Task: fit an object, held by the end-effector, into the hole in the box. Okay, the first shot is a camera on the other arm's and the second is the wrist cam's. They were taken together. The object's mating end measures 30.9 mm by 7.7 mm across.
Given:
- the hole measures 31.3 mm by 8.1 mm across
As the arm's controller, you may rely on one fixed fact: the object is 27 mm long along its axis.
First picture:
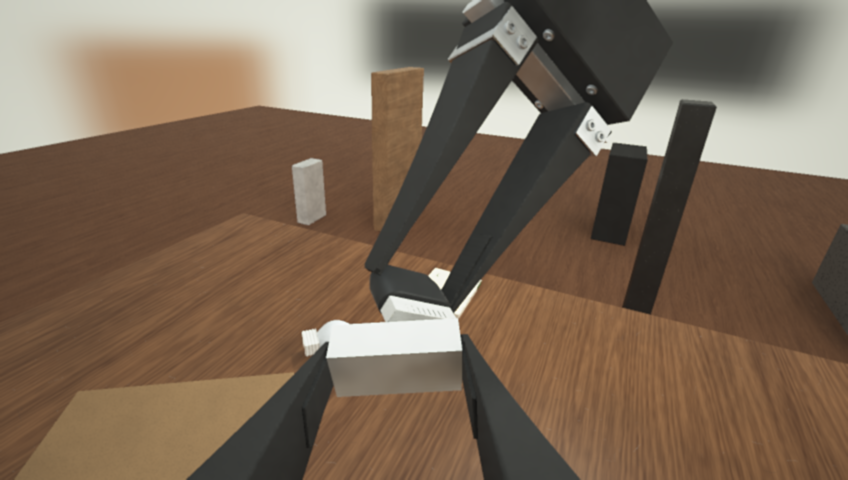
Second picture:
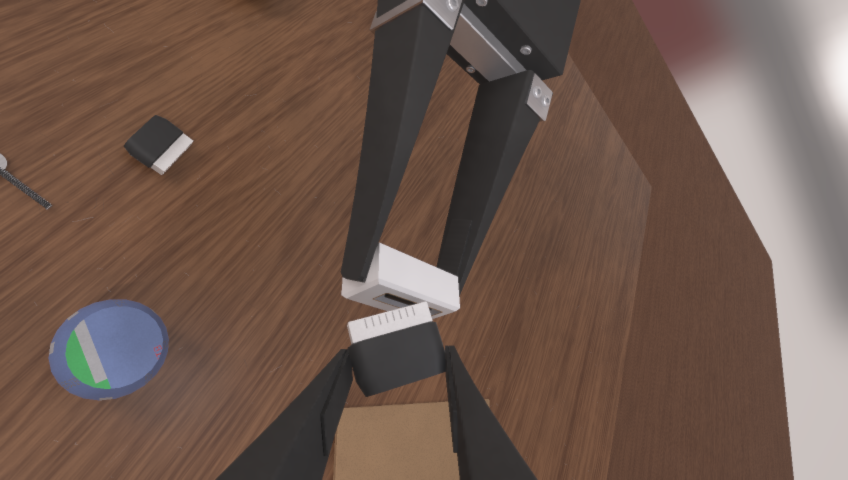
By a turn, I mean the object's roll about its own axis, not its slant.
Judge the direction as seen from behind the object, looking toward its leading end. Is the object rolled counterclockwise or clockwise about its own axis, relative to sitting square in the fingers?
Clockwise
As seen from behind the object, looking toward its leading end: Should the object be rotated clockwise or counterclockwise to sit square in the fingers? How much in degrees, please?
14° counterclockwise
